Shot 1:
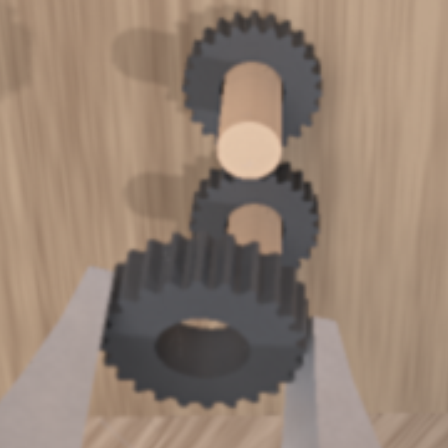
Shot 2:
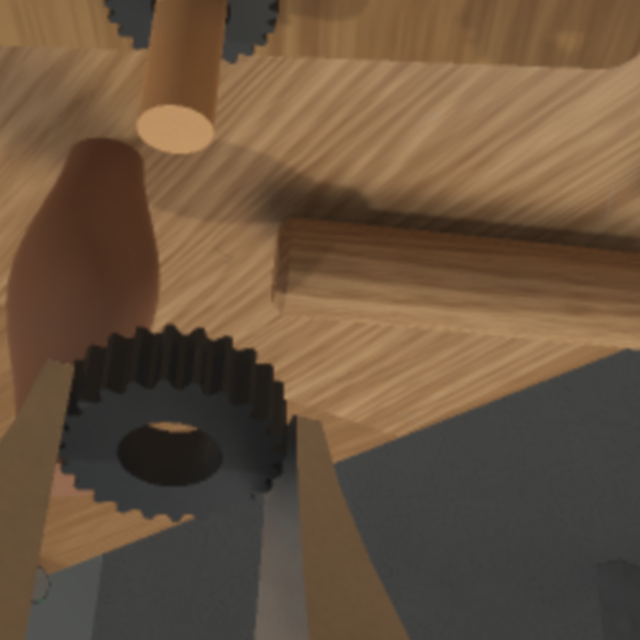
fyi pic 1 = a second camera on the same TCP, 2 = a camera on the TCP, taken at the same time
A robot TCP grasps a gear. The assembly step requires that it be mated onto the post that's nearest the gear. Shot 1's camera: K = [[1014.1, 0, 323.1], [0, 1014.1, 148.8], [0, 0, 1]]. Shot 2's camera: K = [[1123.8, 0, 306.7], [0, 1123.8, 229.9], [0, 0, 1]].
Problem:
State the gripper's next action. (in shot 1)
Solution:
Swing the gear's rear end 14° closer to the camera, pivoting on its leading end. Shift the gear 4 mm right and 1 mm closer to the camera. Then push it straight on.
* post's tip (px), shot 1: (249, 150)
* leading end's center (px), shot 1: (208, 299)
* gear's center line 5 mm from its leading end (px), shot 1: (204, 333)
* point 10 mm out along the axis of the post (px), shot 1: (247, 184)
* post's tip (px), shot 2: (175, 130)
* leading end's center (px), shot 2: (176, 400)
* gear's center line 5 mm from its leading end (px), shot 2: (171, 438)
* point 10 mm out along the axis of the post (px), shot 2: (166, 195)
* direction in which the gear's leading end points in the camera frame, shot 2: [0.00, -0.67, 0.74]
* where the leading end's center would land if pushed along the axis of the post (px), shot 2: (205, 130)
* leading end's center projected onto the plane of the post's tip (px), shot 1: (223, 151)
